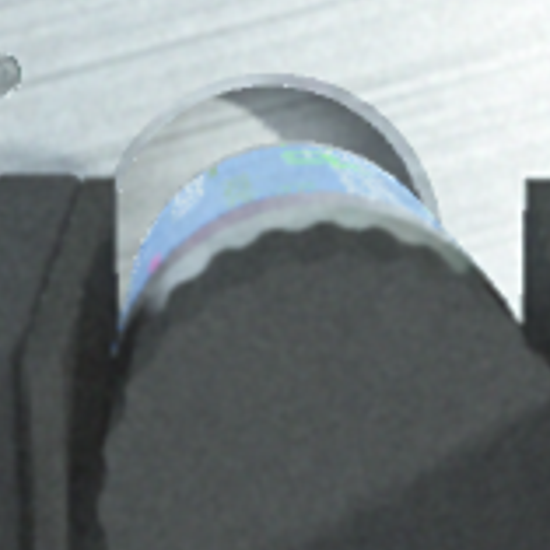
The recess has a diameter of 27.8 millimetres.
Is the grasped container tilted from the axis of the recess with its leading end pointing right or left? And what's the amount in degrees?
1 deg right
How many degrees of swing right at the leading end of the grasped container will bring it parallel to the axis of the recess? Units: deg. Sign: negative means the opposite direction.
-1
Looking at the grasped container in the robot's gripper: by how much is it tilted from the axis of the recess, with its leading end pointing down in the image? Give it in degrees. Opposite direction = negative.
-4
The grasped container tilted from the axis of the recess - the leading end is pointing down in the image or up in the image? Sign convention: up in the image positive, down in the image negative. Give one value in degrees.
4
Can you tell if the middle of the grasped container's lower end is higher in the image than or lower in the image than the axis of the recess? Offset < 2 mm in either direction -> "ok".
ok
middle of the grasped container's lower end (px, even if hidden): (290, 299)
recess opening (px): (270, 247)
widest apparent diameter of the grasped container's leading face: 266 px
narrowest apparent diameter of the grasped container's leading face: 260 px
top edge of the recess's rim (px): (270, 85)
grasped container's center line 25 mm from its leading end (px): (309, 370)
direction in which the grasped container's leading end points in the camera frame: [-0.06, 0.05, 1.00]
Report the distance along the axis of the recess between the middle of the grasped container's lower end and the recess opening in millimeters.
Hard to tell from nearly end-on: about 16 to 34 mm. A look from the side would settle it.
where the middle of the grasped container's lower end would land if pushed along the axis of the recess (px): (269, 264)
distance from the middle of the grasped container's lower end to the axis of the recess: 1.4 mm
